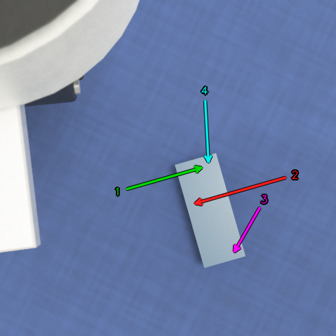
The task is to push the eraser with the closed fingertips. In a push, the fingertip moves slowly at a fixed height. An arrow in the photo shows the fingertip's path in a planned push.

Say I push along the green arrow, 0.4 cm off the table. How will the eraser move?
It slides, and turns clockwise by about 40° (seen from above).
